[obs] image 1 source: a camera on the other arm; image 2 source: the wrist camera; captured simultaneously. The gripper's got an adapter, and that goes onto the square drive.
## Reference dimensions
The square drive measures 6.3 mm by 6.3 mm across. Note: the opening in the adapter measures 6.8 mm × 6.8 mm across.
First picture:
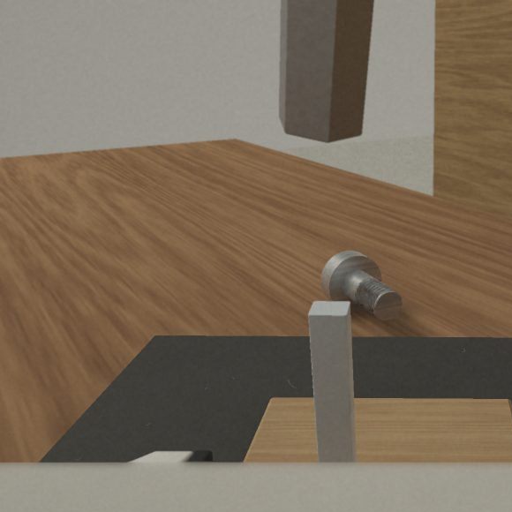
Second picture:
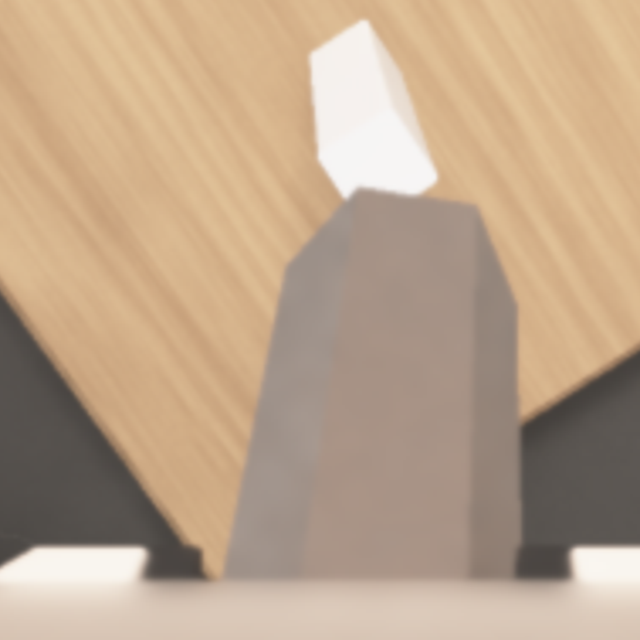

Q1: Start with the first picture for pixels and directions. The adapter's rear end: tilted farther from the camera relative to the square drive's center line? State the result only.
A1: no

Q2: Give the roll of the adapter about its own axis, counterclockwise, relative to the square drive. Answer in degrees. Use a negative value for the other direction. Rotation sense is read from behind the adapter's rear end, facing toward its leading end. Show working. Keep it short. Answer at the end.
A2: Across its leading end, its midline runs from [281, 118] to [359, 135]
Matched to the square drive, that would run from [278, 121] to [360, 133]
So it's rolled about 12° clockwise
So: -12

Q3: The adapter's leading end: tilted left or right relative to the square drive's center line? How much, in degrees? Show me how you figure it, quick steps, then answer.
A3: Leading end at [320, 127]
10 mm back along its center line: [323, 59]
If it were straight, that would be at [316, 56]
The difference has a component of 7.2 px right
At about 7.02 px/mm, that's 7.2 / 7.02 = 1.0 mm
Its rear end leans asin(1.0 / 10) = 6° that way, so its leading end points left
So: 6 degrees left

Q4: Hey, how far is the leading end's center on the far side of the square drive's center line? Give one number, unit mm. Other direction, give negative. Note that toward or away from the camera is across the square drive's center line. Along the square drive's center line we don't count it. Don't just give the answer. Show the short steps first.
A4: The first picture: leading end at [320, 127], square drive at [329, 308]
The second picture: leading end at [401, 282], square drive at [378, 167]
Let g be the gap along the axis, d the offset away from the first picture's camera, and s the offset to the right in the first picture
s ≈ 0.0 mm
In the first picture it looks 27.4 mm out along the axis: 0.93 g + 0.37 d = 27.4
In the second picture it looks -0.1 mm across the axis (right is positive): 0.87 d + 0.49 s = -0.1
Solving: g = 29.5 mm, d = -0.1 mm
So: -0.1
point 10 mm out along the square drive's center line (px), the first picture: [326, 251]
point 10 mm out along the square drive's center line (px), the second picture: [385, 200]
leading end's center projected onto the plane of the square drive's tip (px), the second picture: [376, 168]
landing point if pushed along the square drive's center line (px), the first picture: [329, 308]

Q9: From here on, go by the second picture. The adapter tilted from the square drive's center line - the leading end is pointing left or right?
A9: right

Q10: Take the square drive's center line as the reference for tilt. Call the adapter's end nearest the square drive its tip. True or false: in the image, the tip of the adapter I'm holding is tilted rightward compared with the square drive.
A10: True
